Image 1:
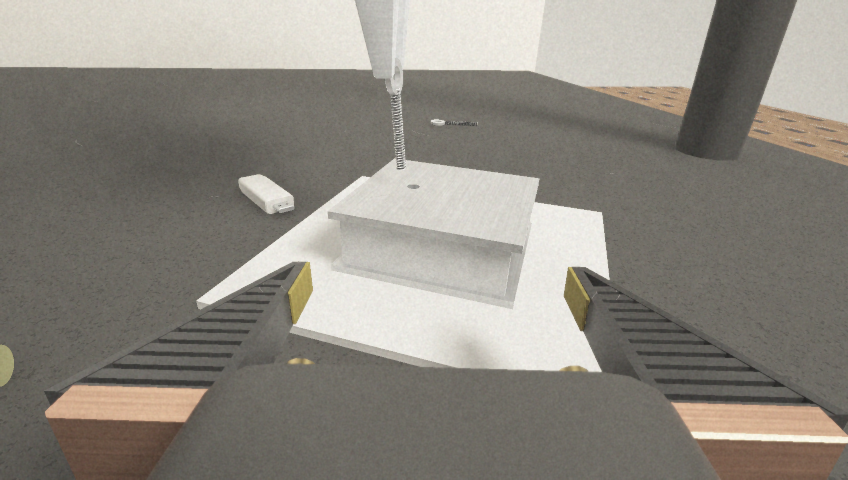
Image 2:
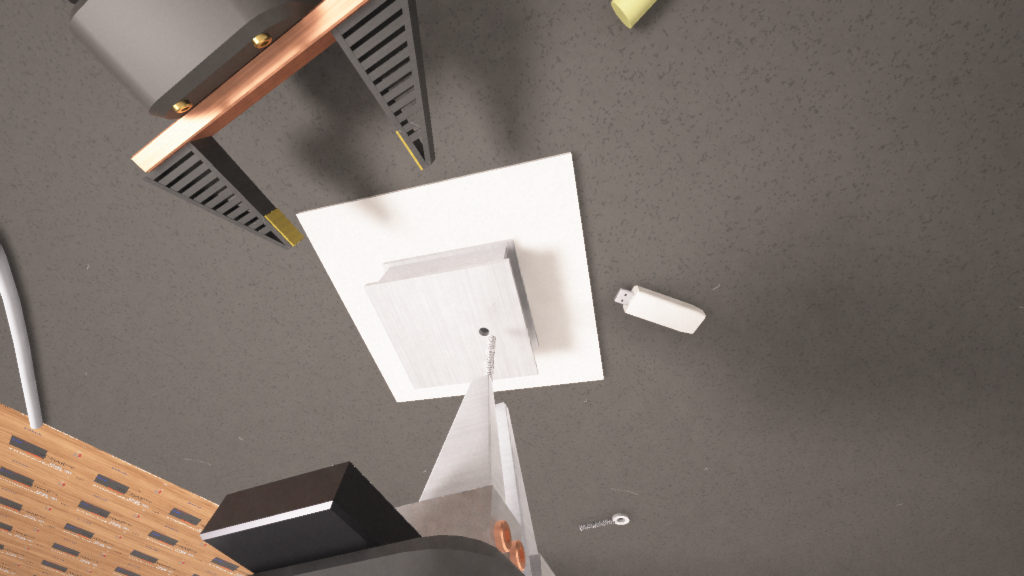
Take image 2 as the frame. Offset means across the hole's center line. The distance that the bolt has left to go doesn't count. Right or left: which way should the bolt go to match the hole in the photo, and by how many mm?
Left, 4.1 mm

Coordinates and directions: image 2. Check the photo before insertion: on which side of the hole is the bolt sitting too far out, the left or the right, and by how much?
The right, 4.1 mm

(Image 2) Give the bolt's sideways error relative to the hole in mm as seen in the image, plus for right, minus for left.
+4.1 mm

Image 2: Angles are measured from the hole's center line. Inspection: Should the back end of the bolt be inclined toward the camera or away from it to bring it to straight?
The back end should be inclined 4.1° away from the camera.

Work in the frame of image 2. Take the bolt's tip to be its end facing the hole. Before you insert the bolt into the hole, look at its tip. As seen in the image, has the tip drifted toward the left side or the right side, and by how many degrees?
The left side, 3.3 degrees

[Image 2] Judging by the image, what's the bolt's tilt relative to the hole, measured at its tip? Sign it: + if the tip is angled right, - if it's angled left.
-3.3°

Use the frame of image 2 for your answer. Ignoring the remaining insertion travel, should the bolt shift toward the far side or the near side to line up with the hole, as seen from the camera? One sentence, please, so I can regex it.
It should shift toward the far side.
